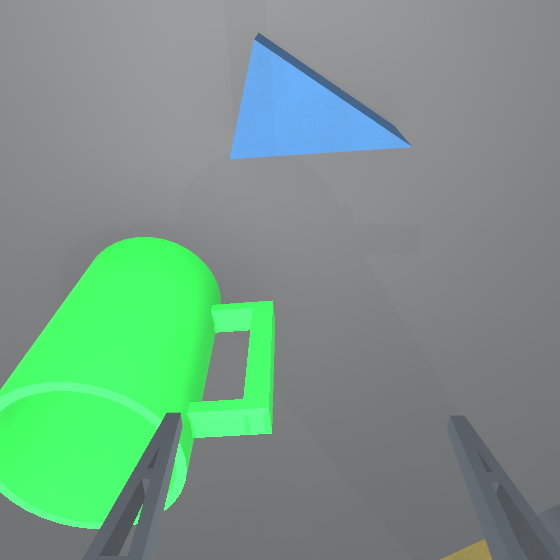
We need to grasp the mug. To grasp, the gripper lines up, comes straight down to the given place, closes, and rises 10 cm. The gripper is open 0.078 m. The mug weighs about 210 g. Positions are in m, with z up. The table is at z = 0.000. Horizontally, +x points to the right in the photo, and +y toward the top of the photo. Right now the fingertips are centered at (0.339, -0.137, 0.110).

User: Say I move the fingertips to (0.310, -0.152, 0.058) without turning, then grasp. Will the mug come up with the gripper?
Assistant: Yes.

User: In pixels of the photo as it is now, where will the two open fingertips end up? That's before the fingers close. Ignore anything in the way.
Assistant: (134, 351) and (331, 353)
